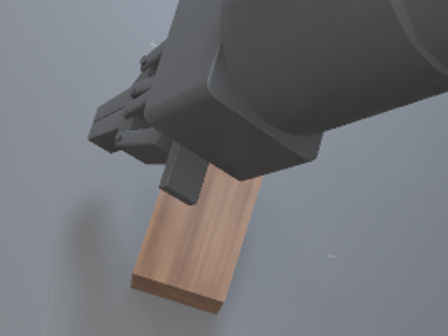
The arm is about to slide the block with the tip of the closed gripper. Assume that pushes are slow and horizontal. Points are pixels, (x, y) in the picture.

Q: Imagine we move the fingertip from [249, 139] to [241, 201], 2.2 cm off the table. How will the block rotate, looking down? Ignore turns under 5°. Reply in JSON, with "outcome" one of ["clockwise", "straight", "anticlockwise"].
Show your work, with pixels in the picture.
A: In the picture, it goes mostly down.
The center of mass is at [196, 230]. Projected to the push's height, it's at [198, 224].
The push's line passes right of the center of mass.
Pushing down, right of the center of mass, turns it clockwise.
Answer: {"outcome": "clockwise"}
